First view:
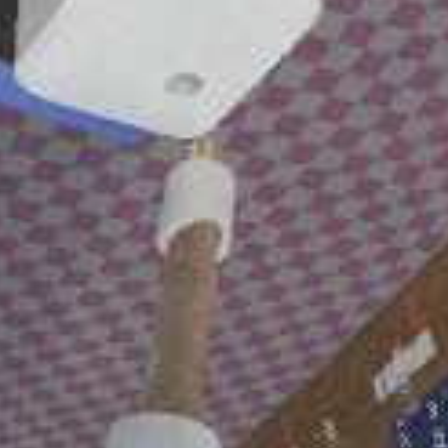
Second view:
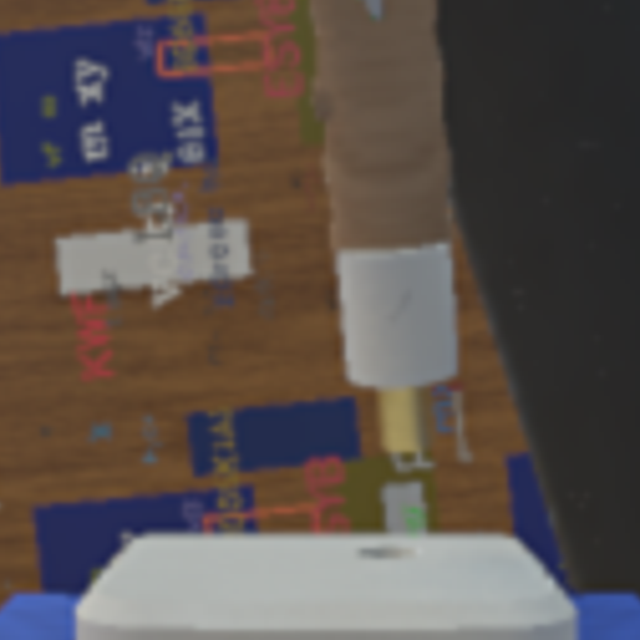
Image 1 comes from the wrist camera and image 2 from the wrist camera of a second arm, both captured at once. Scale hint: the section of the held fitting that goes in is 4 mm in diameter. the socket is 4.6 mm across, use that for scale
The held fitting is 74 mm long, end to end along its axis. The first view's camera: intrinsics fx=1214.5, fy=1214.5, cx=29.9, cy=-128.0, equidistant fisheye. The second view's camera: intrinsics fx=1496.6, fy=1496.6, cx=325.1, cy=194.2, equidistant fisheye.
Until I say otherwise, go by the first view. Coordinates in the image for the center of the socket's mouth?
(183, 85)
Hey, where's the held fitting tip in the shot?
(205, 150)
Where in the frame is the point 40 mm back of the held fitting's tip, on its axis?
(164, 438)
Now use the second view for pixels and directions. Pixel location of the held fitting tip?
(408, 443)
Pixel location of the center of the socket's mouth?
(388, 552)
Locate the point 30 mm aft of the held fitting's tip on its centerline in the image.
(375, 25)
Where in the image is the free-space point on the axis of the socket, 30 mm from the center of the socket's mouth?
(388, 124)
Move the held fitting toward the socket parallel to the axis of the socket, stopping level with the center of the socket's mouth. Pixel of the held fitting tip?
(408, 544)
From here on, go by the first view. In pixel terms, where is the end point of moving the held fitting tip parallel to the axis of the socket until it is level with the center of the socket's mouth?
(201, 100)
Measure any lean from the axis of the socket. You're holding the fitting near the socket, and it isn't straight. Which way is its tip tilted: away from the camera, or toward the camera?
away
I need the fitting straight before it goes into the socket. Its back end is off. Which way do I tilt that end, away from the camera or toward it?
Away from the camera.
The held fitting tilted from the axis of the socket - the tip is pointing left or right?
Right
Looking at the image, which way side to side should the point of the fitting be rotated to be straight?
Left
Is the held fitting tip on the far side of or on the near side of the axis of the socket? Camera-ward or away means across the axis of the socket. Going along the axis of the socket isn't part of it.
Far side
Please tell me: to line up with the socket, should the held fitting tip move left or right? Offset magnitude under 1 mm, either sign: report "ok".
Left
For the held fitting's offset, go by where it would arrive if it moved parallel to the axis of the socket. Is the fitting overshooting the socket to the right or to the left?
right
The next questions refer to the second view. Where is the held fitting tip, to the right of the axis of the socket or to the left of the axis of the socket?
Right
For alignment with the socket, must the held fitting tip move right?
No
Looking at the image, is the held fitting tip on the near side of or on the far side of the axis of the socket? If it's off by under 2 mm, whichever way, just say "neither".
Far side
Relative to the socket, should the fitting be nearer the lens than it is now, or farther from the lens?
Nearer
